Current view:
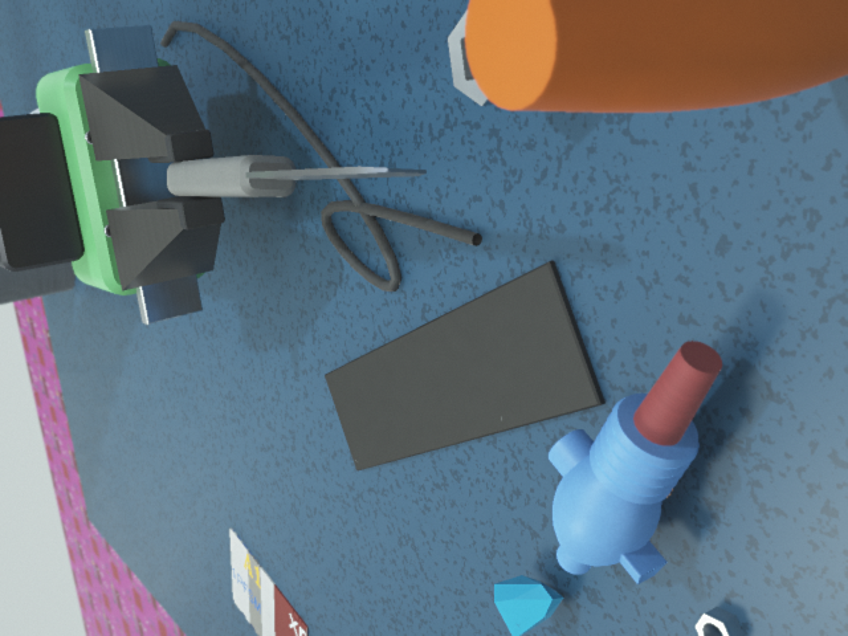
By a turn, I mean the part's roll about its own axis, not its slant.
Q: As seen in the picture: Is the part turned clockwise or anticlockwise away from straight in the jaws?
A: Clockwise

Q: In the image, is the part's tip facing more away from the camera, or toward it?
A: Toward

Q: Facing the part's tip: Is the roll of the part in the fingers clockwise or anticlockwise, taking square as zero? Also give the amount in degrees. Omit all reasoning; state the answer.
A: 11 degrees clockwise
